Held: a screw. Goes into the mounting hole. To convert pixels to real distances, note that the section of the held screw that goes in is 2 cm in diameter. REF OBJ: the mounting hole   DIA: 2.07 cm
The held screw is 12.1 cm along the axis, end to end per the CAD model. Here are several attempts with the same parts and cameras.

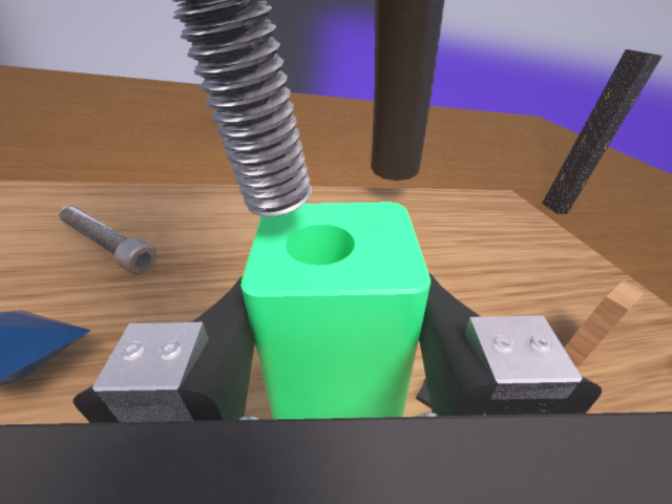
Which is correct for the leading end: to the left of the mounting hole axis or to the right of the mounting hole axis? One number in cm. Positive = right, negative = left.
-1.08
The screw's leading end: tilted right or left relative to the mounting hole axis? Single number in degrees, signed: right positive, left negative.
8.0
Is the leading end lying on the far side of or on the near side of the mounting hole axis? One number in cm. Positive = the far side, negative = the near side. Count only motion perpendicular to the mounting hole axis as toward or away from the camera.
0.78
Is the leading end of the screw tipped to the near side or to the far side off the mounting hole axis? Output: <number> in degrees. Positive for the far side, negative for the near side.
4.5
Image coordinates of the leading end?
[279, 198]
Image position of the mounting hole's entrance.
[320, 243]
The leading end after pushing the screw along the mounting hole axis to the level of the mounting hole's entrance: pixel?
[283, 231]
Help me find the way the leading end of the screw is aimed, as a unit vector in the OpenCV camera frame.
[0.14, 0.72, 0.68]

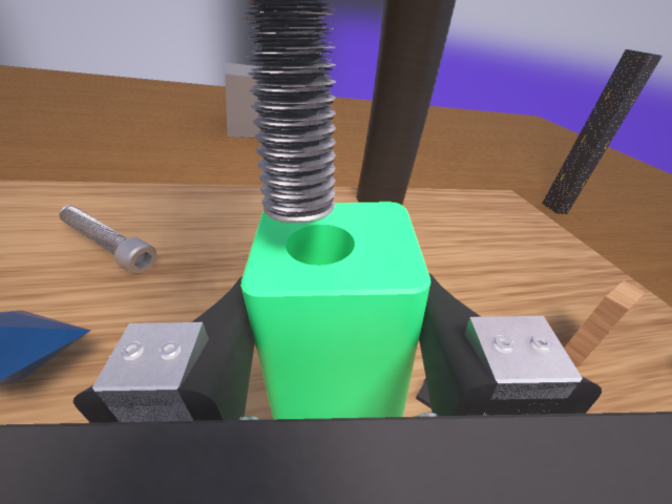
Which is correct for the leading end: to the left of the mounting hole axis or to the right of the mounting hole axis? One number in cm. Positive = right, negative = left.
-0.53
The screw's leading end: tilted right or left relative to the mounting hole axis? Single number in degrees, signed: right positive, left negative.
-1.6
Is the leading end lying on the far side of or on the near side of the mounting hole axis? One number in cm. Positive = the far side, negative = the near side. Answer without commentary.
-0.04
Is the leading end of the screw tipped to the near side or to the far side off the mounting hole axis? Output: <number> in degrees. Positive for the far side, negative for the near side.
-5.5
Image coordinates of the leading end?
[299, 208]
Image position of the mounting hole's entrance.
[320, 243]
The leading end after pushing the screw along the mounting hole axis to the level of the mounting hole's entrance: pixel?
[302, 245]
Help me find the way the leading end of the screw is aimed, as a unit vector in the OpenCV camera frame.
[-0.01, 0.85, 0.53]

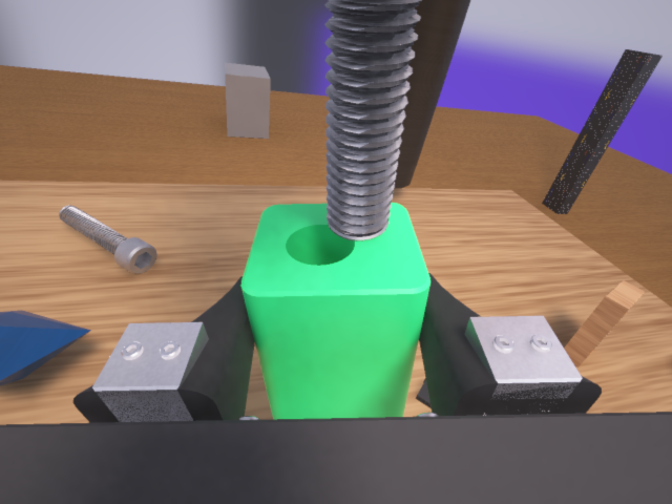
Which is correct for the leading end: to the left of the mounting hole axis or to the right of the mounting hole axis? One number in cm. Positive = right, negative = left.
1.15
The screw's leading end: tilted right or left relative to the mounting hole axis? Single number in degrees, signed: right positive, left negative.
-1.6
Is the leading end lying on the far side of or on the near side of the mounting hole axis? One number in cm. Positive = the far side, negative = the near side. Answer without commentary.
0.95
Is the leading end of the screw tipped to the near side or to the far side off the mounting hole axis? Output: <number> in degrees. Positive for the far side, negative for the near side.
6.8
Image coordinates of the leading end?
[357, 222]
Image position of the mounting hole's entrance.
[320, 243]
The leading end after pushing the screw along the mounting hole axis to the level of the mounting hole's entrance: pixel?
[357, 225]
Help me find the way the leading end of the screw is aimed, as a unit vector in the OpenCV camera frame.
[-0.01, 0.72, 0.70]

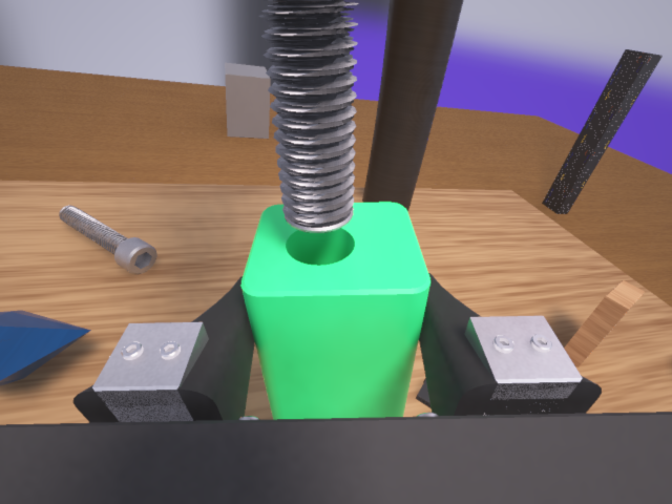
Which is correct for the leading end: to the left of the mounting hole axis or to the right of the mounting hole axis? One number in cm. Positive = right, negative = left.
0.00
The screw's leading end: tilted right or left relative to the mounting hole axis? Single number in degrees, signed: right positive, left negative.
0.0
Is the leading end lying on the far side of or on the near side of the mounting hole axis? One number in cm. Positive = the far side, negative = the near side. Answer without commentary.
0.00
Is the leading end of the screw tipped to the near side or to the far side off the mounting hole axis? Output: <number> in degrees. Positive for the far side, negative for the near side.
0.0
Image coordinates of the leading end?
[318, 215]
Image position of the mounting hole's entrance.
[320, 243]
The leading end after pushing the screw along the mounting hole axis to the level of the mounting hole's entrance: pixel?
[320, 243]
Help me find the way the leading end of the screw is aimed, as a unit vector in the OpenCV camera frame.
[0.01, 0.79, 0.61]

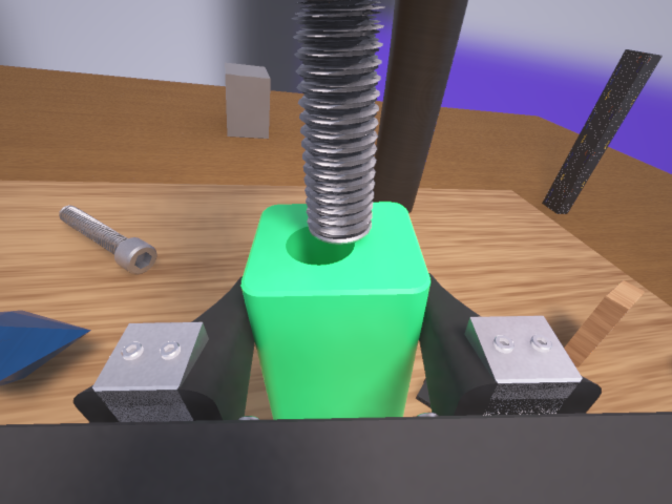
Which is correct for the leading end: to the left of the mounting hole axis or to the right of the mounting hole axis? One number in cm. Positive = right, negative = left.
0.60
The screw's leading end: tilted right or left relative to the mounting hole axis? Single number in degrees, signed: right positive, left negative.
0.0
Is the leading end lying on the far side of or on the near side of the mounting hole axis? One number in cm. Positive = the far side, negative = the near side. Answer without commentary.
0.53
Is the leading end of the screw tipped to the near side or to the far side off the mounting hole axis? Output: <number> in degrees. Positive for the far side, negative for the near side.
0.0
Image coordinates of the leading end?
[339, 227]
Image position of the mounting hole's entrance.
[320, 243]
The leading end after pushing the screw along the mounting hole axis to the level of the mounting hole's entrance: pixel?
[339, 232]
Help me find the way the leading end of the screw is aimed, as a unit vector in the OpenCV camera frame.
[0.01, 0.79, 0.61]

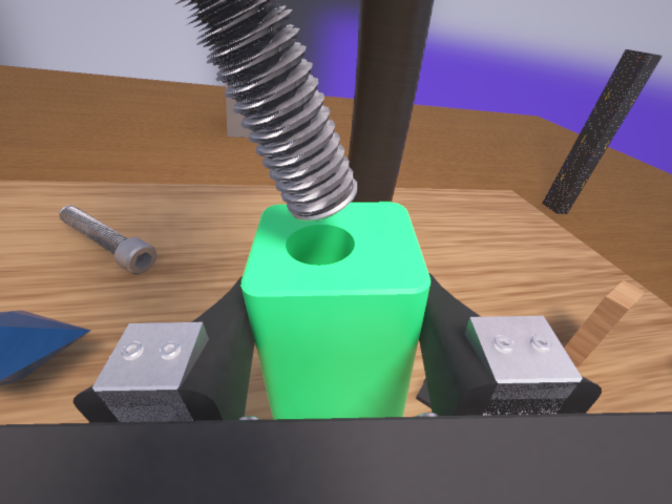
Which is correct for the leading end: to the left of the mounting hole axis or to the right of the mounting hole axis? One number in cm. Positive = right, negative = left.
0.16
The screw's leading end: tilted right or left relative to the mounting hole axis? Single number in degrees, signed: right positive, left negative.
19.8
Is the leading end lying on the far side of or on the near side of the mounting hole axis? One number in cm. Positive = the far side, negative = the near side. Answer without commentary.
-0.06
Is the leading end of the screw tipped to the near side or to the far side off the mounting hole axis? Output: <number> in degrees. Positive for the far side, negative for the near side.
3.1
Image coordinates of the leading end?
[324, 199]
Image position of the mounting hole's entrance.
[320, 243]
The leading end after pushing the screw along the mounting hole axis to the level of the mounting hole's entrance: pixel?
[325, 244]
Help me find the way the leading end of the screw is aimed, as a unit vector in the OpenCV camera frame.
[0.35, 0.70, 0.62]
